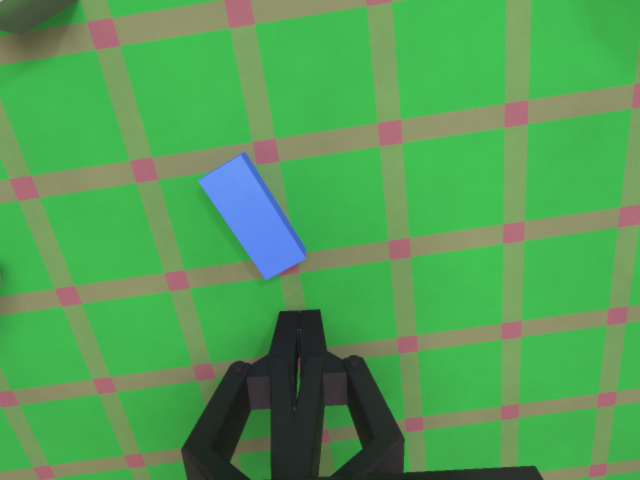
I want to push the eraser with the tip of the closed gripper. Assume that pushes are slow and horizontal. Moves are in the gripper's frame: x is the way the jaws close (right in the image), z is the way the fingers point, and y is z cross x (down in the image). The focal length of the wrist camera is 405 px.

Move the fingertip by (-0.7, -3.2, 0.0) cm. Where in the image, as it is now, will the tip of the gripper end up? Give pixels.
(279, 261)

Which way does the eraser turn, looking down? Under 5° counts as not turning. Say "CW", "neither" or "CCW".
neither

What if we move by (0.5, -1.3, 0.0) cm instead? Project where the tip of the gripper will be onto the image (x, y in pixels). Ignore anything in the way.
(309, 299)

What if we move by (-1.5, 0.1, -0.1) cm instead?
(268, 328)

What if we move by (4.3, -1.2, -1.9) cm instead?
(400, 318)

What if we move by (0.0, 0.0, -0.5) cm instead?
(300, 329)

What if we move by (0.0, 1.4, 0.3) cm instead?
(302, 344)

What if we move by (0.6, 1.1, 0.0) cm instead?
(315, 343)
